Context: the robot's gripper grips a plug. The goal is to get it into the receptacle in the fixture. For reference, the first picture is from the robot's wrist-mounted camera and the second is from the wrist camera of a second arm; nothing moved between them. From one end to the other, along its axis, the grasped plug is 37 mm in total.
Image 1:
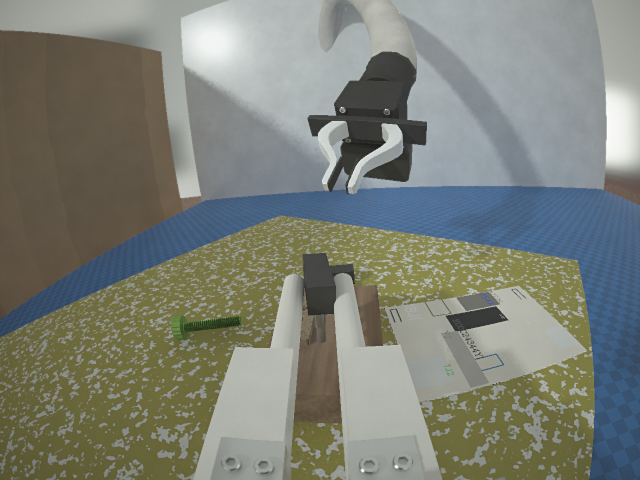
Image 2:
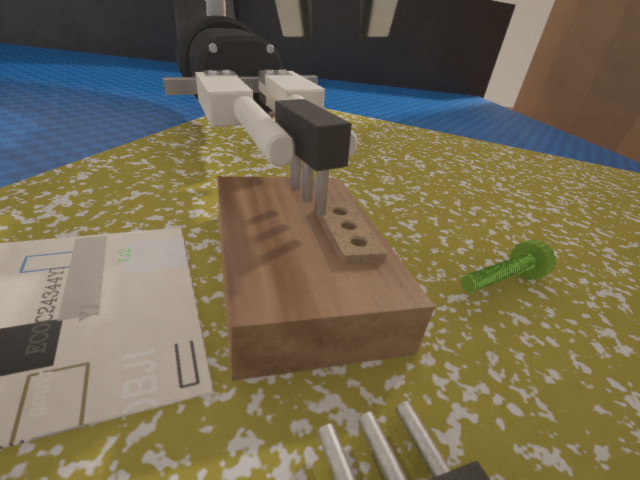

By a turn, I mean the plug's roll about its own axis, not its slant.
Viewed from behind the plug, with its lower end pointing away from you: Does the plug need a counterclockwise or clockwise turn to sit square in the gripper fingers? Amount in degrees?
clockwise, 6°
